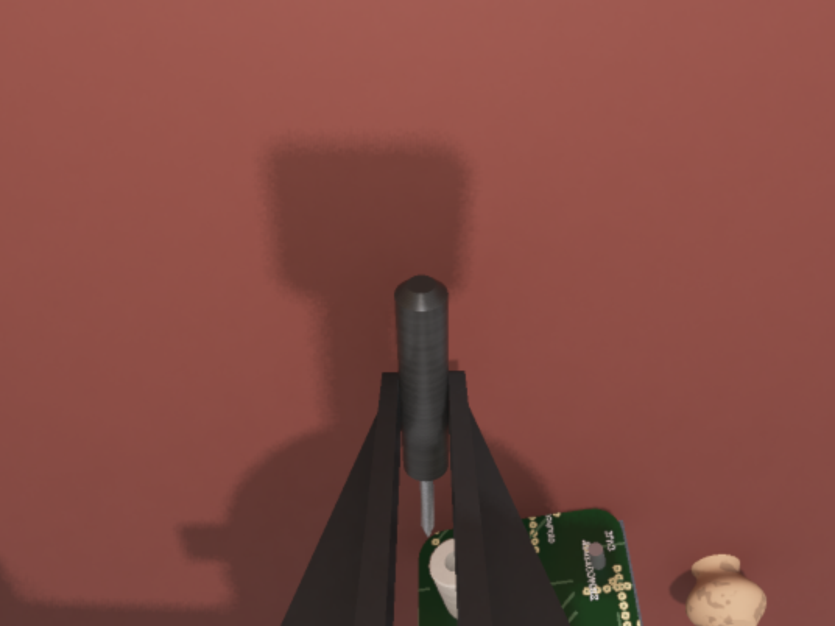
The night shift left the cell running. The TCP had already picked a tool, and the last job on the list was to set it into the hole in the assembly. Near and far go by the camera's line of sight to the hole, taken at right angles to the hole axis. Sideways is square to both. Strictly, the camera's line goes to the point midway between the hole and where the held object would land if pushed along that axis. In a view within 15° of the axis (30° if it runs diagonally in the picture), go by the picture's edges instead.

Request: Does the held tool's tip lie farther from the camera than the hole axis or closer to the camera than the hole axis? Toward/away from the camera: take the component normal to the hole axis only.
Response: Farther

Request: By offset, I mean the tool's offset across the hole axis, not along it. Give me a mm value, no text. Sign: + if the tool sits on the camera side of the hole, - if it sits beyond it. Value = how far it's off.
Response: -3.3

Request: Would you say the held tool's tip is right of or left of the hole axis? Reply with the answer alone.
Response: Left

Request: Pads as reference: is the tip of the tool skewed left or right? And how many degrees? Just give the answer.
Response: 0.0°
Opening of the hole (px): (455, 561)
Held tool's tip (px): (428, 536)
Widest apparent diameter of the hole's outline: 23 px
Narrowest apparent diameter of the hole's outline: 20 px
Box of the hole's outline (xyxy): [444, 550, 466, 571]
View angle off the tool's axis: 35.2°
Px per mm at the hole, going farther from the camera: 4.1
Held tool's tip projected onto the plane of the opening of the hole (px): (436, 555)
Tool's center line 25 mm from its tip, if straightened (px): (397, 468)
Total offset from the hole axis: 4.6 mm
